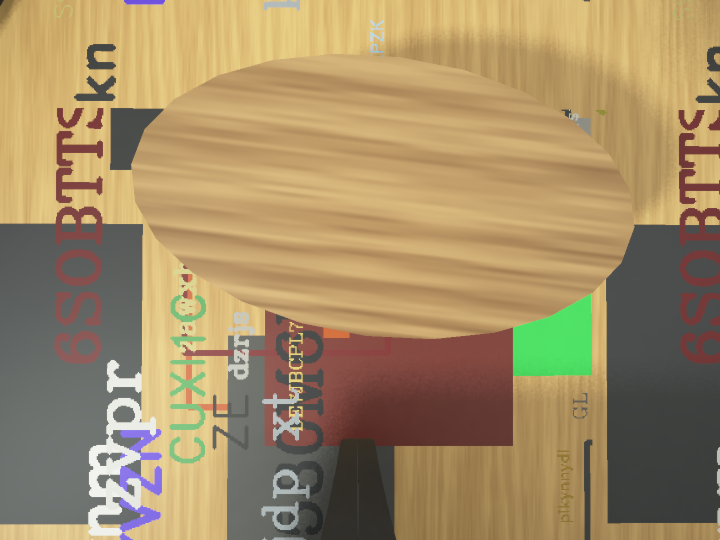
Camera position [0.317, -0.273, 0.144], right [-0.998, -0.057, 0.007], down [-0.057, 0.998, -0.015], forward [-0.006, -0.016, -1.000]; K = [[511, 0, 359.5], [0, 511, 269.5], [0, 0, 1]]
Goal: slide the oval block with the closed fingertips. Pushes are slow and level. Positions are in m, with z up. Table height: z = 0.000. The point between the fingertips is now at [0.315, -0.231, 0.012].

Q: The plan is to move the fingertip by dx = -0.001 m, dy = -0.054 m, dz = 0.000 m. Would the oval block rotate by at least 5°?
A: No

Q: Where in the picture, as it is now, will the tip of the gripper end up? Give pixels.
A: [373, 235]

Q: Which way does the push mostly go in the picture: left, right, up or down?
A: up
